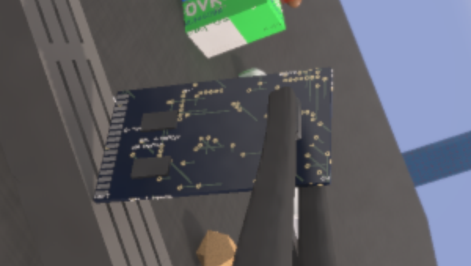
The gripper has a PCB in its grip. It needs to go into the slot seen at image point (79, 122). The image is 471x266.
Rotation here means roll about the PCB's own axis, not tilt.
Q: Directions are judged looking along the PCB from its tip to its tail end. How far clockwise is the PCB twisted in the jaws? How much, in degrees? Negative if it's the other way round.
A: 22
